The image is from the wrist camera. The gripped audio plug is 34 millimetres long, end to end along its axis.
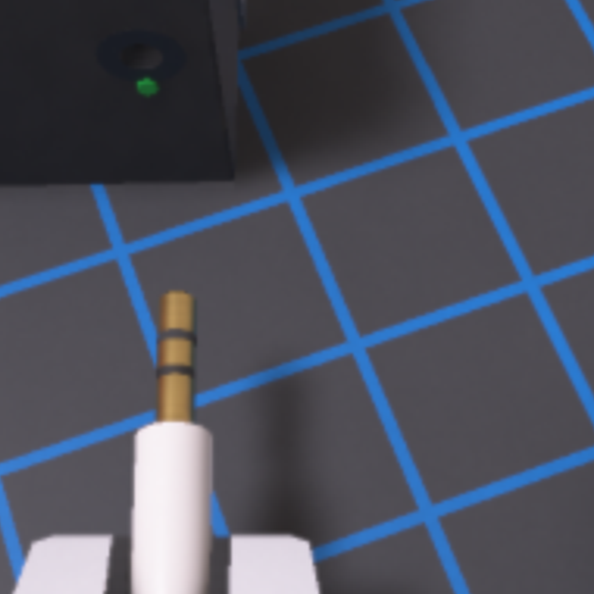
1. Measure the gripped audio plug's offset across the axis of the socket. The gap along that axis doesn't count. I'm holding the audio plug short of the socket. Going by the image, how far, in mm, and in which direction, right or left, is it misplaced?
4.5 mm, right
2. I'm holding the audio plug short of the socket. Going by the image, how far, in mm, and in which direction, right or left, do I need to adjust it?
4.5 mm, left
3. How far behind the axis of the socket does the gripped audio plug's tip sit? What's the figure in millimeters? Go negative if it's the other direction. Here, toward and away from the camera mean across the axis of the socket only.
4.2
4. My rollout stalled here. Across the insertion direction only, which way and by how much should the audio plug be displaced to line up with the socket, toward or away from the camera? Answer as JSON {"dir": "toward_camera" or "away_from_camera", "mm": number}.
{"dir": "toward_camera", "mm": 4.2}
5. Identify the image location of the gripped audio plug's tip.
(177, 296)
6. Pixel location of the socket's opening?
(141, 56)
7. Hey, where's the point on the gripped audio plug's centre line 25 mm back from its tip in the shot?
(171, 559)
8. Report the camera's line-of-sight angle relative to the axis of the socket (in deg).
55 degrees
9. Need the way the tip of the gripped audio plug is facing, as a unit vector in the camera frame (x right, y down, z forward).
[-0.01, -0.86, 0.51]
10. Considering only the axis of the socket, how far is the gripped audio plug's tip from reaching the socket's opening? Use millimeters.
23.4 mm
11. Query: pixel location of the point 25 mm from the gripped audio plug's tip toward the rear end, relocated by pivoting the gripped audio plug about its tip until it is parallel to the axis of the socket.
(166, 562)
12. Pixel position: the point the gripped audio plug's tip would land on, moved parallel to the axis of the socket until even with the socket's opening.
(186, 84)
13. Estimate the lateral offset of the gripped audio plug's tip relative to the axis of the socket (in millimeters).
6.2 mm
